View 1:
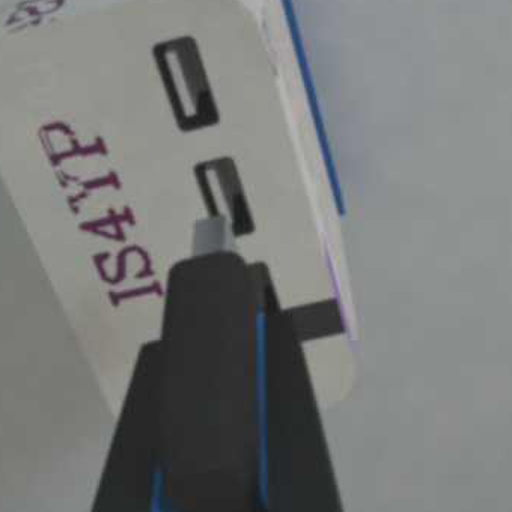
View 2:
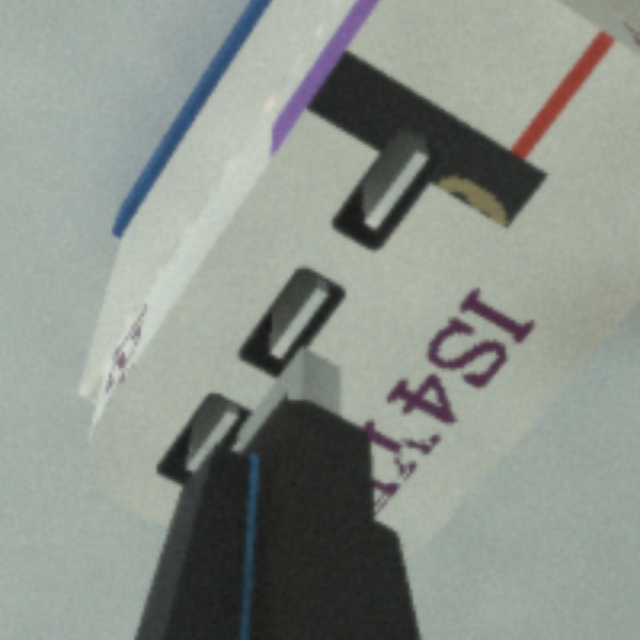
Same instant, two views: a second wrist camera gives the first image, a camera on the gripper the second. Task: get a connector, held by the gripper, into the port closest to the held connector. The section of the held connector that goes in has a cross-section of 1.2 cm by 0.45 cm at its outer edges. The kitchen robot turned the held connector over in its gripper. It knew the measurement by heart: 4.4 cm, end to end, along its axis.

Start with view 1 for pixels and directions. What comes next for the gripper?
It's lined up and straight, so guide it straight in.
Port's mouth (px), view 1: [224, 199]
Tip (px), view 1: [222, 253]
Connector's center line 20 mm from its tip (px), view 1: [219, 349]
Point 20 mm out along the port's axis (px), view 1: [222, 278]
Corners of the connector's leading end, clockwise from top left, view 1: [193, 220], [226, 212], [250, 285], [219, 292]
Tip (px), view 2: [289, 399]
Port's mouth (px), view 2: [291, 324]
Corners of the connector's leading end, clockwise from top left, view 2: [302, 345], [341, 366], [276, 450], [238, 431]
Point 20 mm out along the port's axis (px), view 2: [287, 434]
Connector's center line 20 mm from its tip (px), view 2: [283, 532]
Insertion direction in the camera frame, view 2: [0.00, -0.51, 0.86]
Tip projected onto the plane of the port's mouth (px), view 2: [291, 324]
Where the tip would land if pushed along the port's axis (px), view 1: [224, 199]
